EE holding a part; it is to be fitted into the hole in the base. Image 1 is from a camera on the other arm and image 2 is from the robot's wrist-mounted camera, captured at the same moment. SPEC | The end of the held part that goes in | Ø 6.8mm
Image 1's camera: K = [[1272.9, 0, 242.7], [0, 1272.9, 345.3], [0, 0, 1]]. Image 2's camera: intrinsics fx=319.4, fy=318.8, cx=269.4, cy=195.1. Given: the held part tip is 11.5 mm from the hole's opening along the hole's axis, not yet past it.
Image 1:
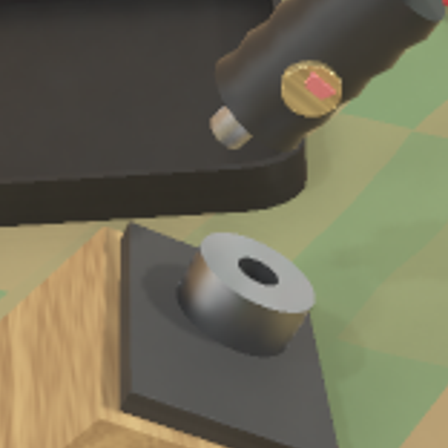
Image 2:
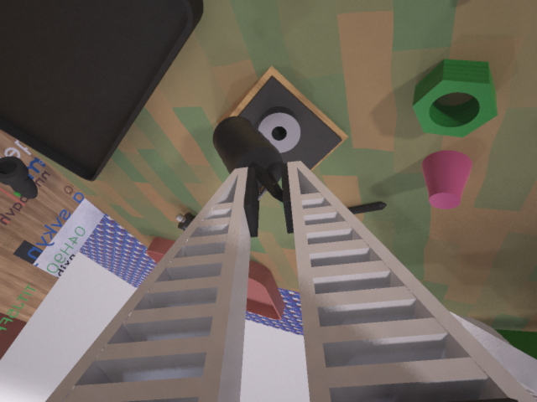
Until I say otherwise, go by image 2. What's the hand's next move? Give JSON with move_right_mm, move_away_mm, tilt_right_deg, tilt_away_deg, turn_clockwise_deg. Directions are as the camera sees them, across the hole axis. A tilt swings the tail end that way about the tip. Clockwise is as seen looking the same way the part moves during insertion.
{"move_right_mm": 22.5, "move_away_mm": 3.3, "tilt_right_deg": -20, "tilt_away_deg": 5, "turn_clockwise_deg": 0}

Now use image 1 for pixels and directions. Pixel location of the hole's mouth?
(258, 271)

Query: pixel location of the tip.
(225, 132)

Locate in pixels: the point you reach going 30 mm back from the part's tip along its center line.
(353, 19)

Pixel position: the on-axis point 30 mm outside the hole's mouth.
(348, 114)

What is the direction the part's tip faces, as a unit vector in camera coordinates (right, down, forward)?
[-0.66, 0.49, 0.57]

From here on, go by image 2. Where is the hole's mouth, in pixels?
(279, 133)

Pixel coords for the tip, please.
(230, 131)

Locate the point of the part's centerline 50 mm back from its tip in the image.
(269, 183)

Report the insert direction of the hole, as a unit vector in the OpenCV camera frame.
[0.00, -0.56, 0.83]

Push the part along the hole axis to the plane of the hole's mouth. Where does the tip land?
(232, 122)

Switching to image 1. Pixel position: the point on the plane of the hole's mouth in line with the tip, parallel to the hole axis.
(195, 188)

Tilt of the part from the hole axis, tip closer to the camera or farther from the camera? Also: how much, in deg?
farther, 9 degrees

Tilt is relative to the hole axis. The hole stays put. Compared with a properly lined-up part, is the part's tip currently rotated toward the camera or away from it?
The tip is rotated 9° away from the camera.
